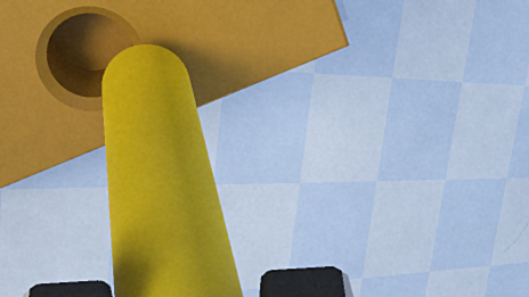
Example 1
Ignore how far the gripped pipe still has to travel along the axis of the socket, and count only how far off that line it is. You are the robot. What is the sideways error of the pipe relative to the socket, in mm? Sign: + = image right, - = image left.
+10.3 mm

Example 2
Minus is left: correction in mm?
-10.3 mm

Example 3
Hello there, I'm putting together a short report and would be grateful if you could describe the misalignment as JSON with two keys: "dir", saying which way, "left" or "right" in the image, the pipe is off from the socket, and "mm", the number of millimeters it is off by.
{"dir": "right", "mm": 10.3}

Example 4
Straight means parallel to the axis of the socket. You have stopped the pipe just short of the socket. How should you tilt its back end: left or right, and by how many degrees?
Left, 2°

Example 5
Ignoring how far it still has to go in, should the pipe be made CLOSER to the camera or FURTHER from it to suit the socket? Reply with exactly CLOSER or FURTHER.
CLOSER
